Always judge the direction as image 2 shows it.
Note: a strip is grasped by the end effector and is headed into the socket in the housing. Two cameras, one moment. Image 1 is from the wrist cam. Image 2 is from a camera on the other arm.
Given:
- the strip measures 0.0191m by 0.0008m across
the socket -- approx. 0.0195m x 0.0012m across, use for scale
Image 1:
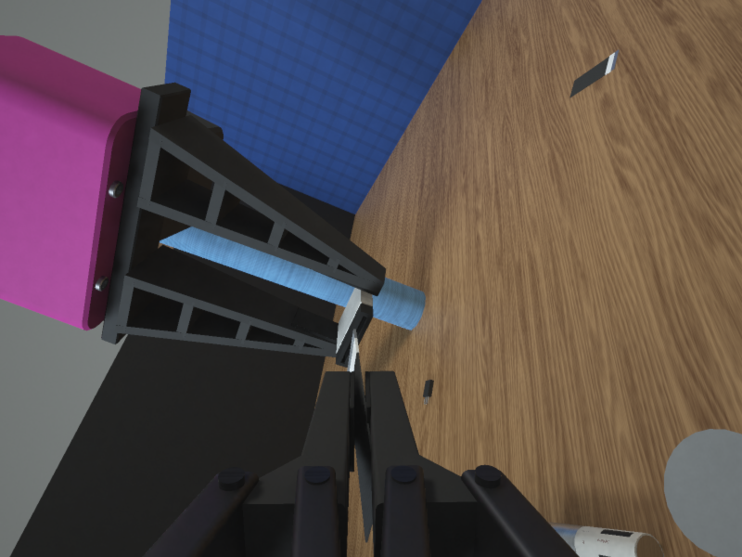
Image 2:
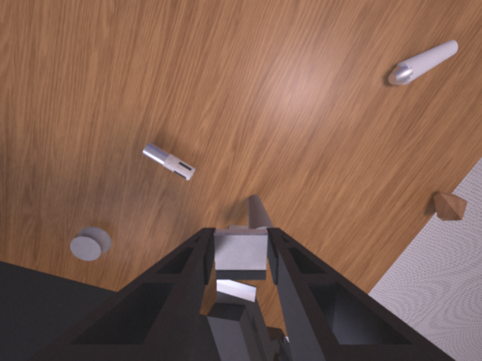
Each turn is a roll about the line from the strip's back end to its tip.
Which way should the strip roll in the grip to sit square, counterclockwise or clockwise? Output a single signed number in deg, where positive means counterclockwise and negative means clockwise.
-7
